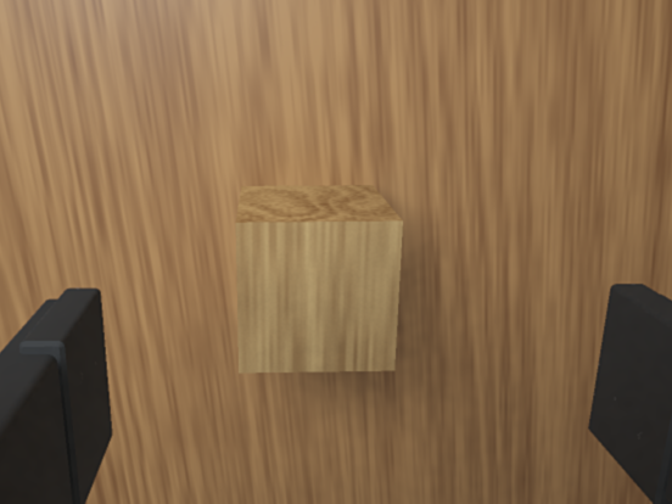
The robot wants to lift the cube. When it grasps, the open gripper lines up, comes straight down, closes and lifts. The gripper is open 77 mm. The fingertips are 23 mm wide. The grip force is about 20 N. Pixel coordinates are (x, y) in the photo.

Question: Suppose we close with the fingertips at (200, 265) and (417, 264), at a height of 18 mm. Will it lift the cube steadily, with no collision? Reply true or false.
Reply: true
